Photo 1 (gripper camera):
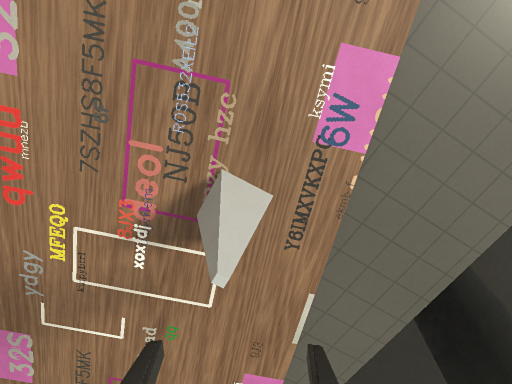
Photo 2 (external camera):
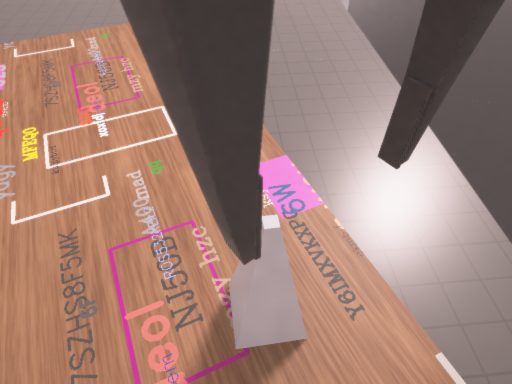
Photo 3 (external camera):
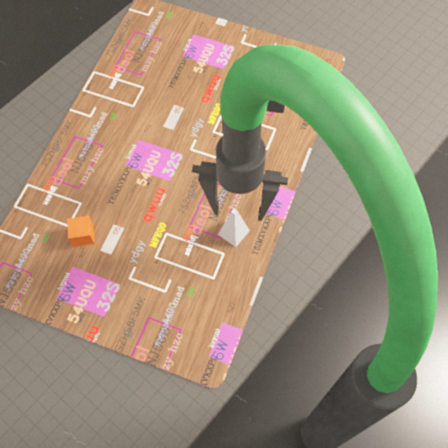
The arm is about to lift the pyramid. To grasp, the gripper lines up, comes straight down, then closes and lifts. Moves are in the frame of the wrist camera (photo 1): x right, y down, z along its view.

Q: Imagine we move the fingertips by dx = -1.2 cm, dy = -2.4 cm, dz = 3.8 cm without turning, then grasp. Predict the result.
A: It slips out as the fingers close.
